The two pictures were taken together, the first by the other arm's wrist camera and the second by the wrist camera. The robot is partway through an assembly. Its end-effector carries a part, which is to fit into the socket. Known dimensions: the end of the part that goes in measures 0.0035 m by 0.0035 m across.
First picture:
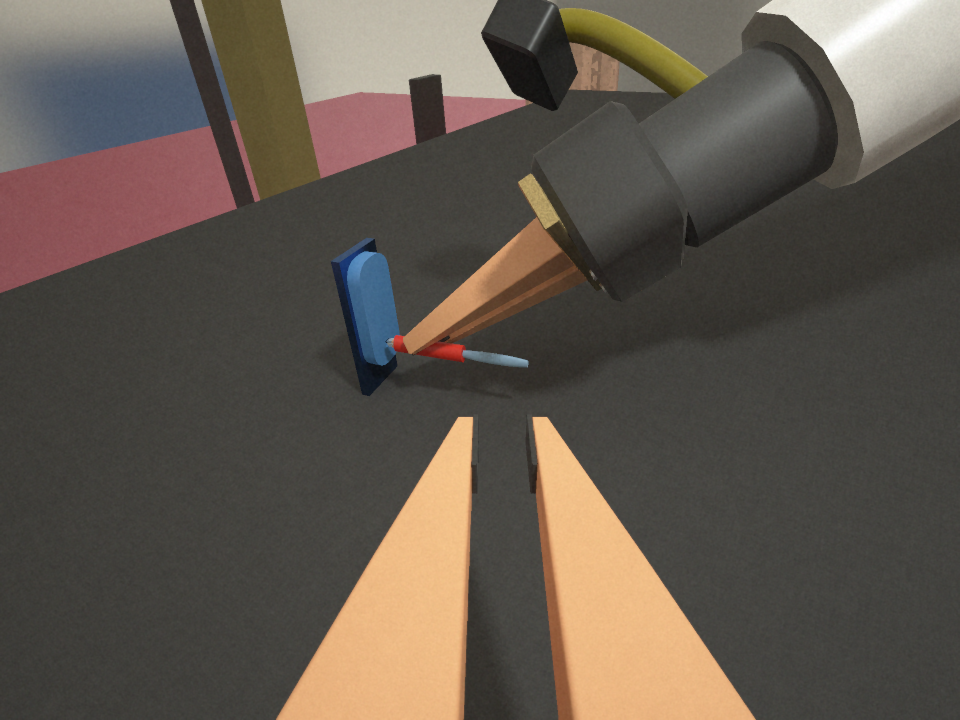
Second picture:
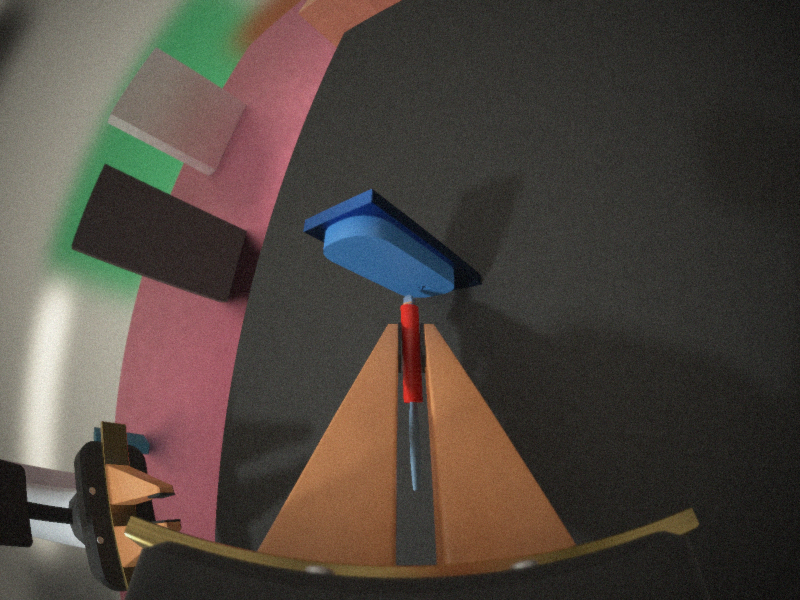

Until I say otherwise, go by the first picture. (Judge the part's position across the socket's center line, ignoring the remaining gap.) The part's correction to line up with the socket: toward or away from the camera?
Away
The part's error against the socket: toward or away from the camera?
Toward
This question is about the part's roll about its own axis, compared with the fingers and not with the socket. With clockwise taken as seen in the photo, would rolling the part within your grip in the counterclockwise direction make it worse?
Yes
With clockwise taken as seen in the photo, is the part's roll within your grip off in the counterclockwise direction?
Yes
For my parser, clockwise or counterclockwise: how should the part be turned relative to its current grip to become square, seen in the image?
clockwise
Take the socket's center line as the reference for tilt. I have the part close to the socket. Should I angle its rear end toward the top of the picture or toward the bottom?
Bottom
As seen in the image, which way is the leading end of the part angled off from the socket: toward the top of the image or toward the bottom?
bottom
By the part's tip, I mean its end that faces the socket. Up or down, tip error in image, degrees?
Down 2°
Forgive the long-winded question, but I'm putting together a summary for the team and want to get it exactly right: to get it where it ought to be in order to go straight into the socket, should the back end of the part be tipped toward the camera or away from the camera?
Toward
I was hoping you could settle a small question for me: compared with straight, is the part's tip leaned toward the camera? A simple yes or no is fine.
Yes
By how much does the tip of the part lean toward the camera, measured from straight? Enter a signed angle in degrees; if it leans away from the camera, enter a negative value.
3°
